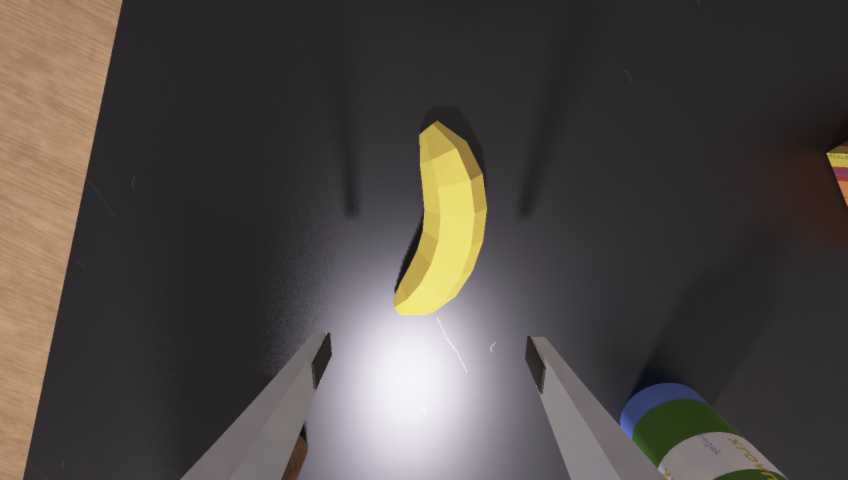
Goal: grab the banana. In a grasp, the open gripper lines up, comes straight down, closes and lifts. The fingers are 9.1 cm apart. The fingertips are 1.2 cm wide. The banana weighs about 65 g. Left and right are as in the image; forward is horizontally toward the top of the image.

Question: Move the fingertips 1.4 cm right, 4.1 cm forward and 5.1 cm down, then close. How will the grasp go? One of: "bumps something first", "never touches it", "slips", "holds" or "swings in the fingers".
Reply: holds

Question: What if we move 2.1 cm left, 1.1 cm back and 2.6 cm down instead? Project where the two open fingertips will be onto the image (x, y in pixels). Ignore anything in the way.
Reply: (307, 333) and (472, 336)

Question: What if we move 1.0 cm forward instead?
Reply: (329, 324) and (527, 328)
